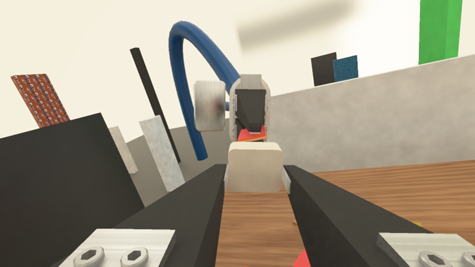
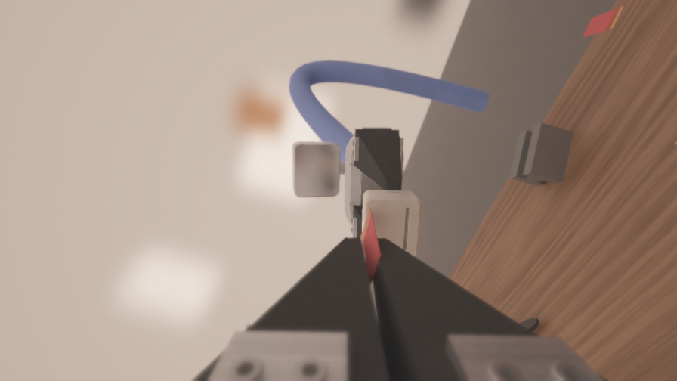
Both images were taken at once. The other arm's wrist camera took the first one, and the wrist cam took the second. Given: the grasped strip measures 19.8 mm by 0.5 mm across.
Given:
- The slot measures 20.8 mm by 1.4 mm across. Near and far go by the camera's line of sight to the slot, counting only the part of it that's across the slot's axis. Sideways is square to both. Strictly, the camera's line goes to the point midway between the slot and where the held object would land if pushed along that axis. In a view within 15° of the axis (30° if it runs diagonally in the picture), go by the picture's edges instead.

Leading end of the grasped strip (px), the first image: (251, 141)
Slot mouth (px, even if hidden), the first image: (252, 170)
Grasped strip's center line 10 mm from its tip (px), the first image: (251, 137)
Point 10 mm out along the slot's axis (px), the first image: (251, 164)
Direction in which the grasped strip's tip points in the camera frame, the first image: [-0.07, 0.25, -0.96]
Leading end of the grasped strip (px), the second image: (364, 226)
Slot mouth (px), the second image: (406, 229)
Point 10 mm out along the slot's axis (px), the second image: (411, 237)
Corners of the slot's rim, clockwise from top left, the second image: (406, 207), (409, 208), (406, 250), (403, 249)
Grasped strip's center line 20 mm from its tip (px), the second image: (366, 248)
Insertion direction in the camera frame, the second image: [0.01, -0.24, 0.97]
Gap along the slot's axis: 1.0 mm
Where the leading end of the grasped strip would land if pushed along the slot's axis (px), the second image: (364, 226)
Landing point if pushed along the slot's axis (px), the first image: (251, 141)
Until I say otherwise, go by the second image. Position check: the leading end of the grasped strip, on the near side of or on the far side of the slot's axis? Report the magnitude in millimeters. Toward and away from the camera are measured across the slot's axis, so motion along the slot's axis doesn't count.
8.5 mm to the near side
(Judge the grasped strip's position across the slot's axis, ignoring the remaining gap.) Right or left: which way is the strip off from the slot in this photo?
It's off to the left.
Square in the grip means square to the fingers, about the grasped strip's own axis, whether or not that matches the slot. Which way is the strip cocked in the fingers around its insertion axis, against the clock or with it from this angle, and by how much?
With the clock, 14°
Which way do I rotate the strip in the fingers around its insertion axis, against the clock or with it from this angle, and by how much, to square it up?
Against the clock, 14°
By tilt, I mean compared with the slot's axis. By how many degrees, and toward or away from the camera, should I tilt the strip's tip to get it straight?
4 degrees, away from the camera.
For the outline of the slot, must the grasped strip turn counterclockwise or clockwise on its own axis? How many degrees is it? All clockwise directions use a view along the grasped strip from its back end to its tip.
14 deg counterclockwise
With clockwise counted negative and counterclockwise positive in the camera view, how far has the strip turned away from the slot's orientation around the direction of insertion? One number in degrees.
-14°
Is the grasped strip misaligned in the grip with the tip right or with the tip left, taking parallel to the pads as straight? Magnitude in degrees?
0 deg
